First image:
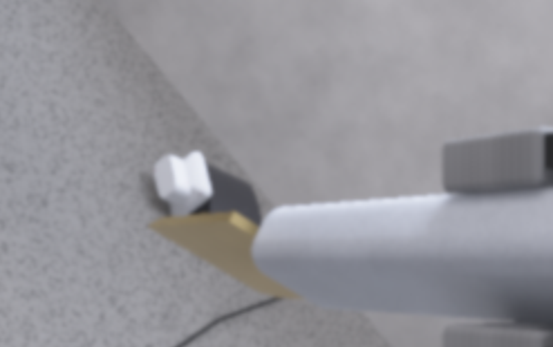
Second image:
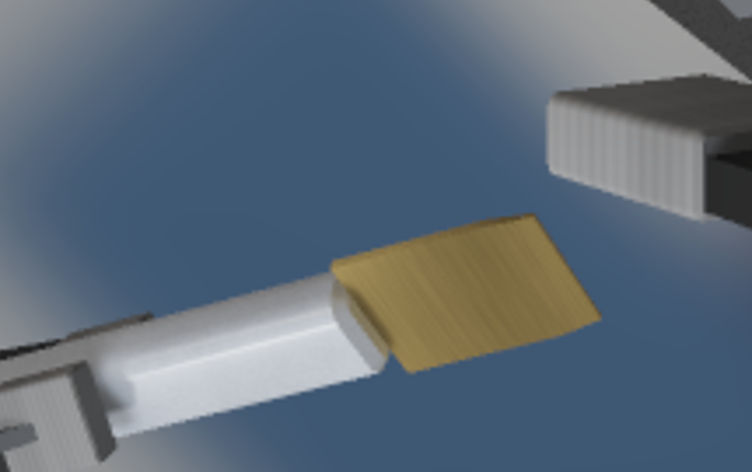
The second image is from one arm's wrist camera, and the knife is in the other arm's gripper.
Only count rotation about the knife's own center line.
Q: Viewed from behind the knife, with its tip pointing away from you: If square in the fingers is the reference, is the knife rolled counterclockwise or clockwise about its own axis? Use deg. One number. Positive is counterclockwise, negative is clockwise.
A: -28.7
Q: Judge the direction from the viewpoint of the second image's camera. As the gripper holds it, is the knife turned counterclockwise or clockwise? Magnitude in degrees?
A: 28.7° counterclockwise
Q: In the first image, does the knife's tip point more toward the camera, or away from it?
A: Away
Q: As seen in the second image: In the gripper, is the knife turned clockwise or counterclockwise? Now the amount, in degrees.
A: 28.7° counterclockwise
